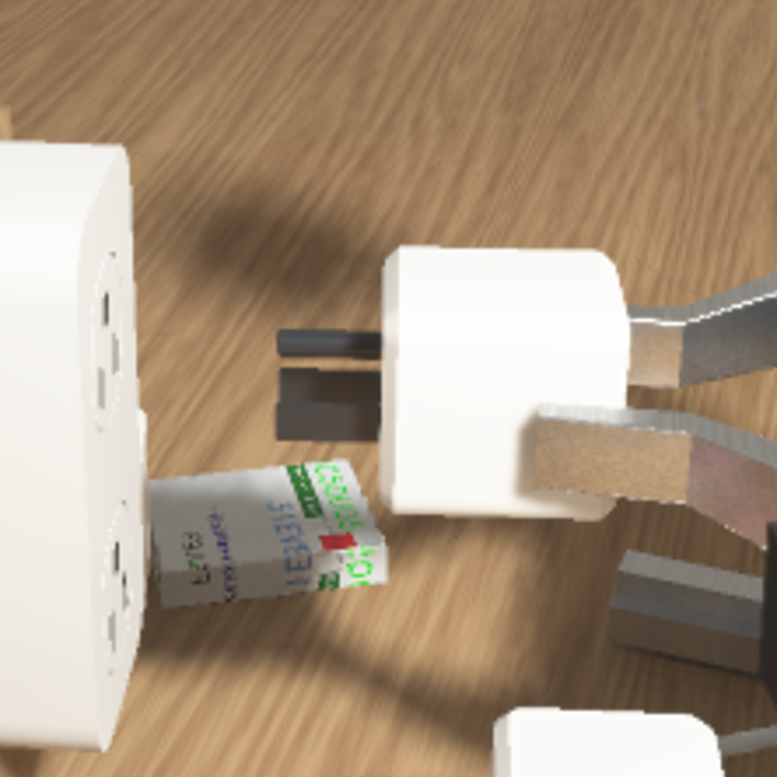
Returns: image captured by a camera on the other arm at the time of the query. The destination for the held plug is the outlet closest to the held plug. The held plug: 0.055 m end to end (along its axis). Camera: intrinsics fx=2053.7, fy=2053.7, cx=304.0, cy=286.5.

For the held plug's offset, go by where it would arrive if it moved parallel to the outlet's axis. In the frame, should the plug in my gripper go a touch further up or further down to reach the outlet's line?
up
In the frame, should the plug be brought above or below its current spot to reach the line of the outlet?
Above
